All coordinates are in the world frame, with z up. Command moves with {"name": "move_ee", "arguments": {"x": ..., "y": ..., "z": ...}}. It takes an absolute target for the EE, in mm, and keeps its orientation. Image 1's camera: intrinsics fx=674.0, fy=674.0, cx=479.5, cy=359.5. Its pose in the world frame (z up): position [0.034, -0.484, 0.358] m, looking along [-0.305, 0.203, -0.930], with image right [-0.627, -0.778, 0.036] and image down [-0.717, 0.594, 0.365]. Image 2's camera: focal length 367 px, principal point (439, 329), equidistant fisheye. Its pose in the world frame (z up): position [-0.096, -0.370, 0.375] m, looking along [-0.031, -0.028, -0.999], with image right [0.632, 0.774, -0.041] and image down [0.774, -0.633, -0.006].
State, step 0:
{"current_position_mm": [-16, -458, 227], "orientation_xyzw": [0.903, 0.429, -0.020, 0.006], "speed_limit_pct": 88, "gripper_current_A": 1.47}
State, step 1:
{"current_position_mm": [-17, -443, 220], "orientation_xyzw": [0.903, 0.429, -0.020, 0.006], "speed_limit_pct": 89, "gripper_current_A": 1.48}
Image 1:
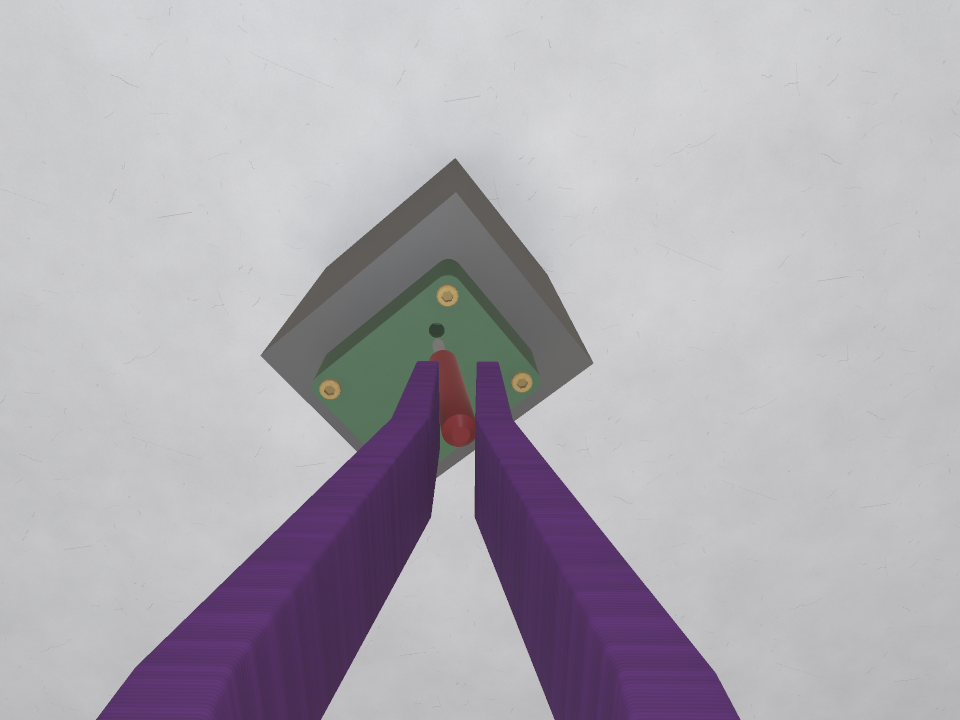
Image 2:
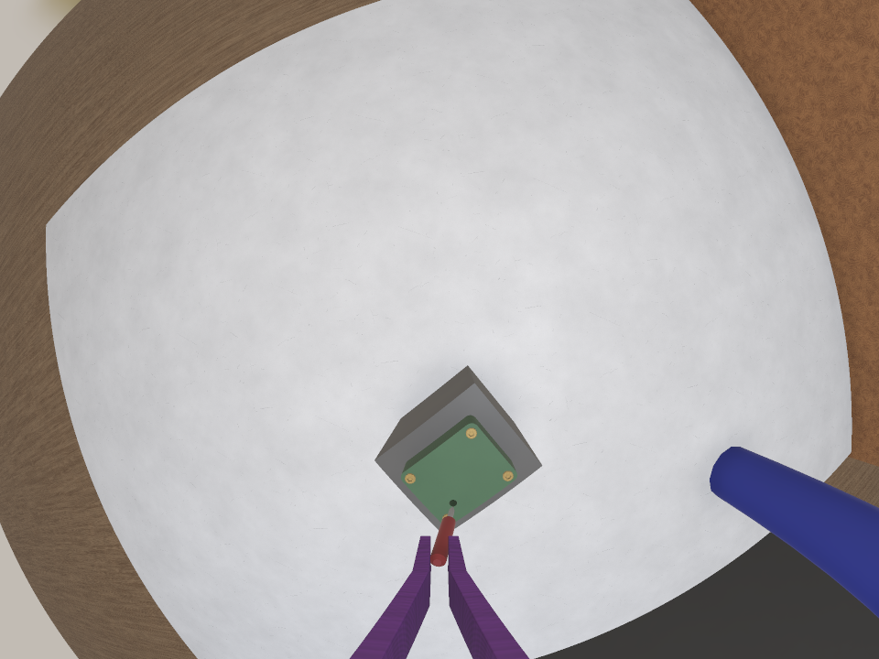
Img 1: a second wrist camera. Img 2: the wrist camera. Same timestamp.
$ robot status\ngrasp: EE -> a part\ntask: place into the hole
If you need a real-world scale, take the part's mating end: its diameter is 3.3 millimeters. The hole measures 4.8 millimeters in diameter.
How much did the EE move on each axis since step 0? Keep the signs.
[-1, 15, -7]

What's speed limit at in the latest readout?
89%

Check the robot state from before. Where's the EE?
[-17, -443, 220]
